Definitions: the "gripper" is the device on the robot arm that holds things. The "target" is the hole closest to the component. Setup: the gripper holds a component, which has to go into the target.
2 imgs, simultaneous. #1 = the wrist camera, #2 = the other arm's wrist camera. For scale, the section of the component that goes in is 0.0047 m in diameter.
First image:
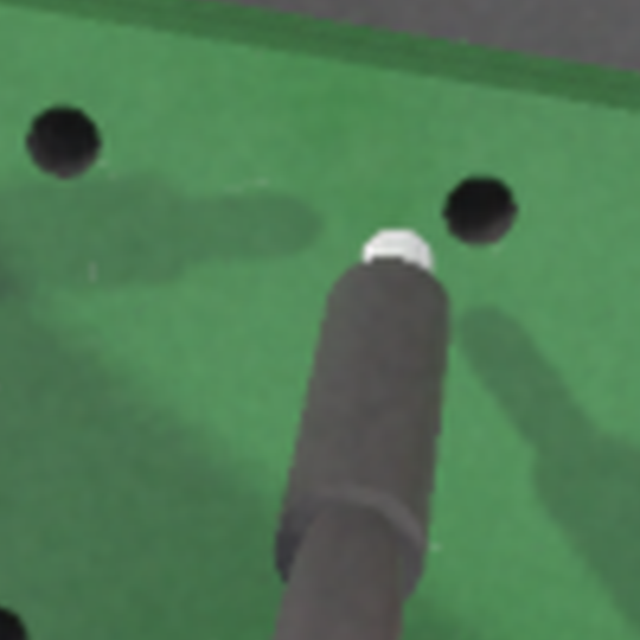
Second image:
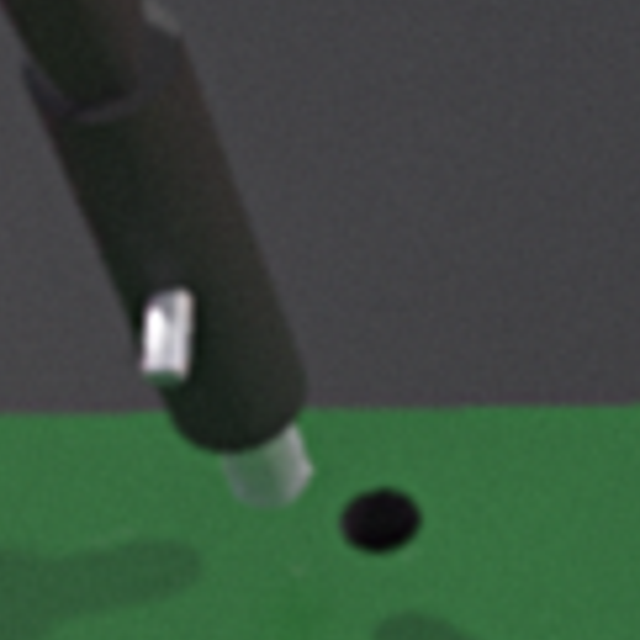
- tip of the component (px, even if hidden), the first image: [397, 257]
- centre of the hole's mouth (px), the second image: [380, 521]
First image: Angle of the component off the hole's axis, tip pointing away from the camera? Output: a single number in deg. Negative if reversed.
-2
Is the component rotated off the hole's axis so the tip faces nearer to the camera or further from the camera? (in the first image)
nearer
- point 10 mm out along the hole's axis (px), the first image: [490, 257]
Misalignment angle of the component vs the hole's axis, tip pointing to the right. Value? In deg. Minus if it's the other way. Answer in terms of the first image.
+6
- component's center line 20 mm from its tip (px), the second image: [198, 296]
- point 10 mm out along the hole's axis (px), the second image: [366, 424]
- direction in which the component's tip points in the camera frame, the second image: [0.03, 0.56, 0.83]
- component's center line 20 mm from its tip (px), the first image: [377, 382]
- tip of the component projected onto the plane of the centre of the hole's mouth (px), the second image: [285, 549]
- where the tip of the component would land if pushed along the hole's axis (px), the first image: [393, 225]
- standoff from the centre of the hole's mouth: 7 mm
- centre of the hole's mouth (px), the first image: [479, 211]
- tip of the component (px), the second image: [272, 483]
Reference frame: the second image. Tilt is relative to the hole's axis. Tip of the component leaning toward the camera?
No
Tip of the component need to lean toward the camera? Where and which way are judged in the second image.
Yes
